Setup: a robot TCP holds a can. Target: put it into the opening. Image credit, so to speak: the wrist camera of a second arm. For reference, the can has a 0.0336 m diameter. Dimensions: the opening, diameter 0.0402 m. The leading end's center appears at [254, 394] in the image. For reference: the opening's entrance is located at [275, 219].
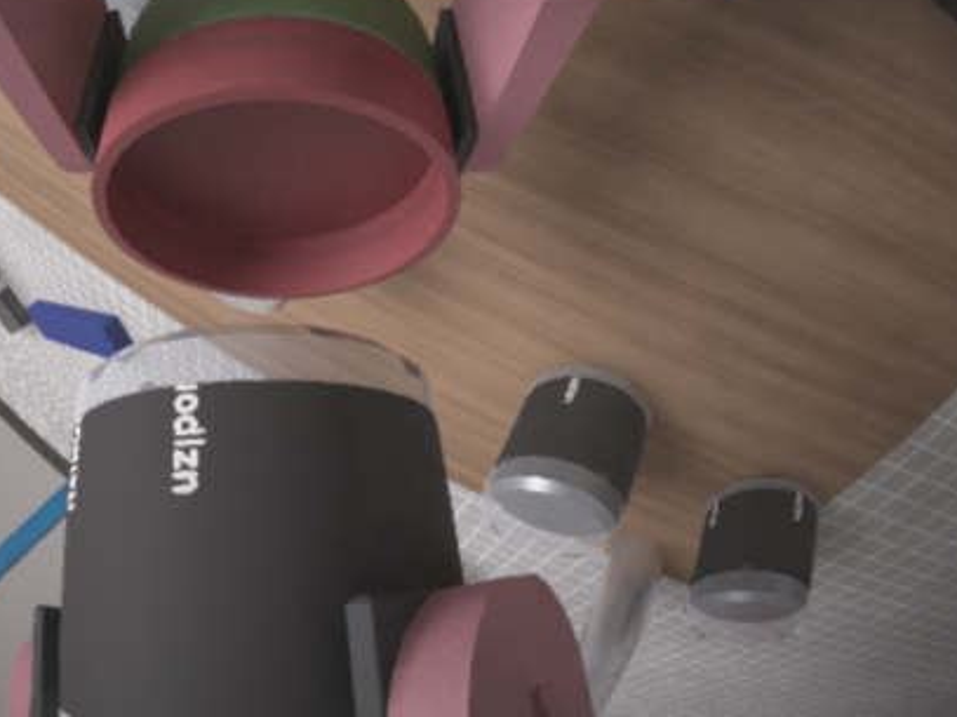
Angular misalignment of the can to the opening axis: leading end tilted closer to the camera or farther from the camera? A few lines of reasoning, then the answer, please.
If it were straight, the can would be seen about 73° from end-on
It's seen about 68° from end-on
Its tail end leans 73 - 68 = 5° closer to the camera, so its leading end points farther from the camera
So: farther
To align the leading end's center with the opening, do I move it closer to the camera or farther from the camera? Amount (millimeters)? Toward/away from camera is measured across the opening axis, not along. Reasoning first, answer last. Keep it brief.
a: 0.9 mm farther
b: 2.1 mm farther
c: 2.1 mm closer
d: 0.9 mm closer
Leading end at [254, 394], opening at [275, 219]
Gap along the axis ≈ 21.9 mm
Pushed straight in, it lands at [259, 208]
Its miss has a component of 10.2 px closer to the camera
Scale that way ≈ 4.76 px/mm
Offset = 10.2 / 4.76 = 2.1 mm
So: b
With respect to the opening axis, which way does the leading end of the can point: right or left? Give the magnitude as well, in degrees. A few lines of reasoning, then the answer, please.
Leading end at [254, 394]
30 mm back along its center line: [270, 707]
If it were straight, that would be at [253, 703]
The difference has a component of 16.9 px right
At about 12.06 px/mm, that's 16.9 / 12.06 = 1.4 mm
Its tail end leans asin(1.4 / 30) = 3° that way, so its leading end points left
So: 3° left
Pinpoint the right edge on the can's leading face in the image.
[403, 386]
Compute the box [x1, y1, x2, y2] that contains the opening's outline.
[105, 99, 447, 294]
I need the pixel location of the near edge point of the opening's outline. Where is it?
[281, 100]
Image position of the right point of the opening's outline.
[442, 221]
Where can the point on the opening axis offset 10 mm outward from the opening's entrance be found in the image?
[274, 296]
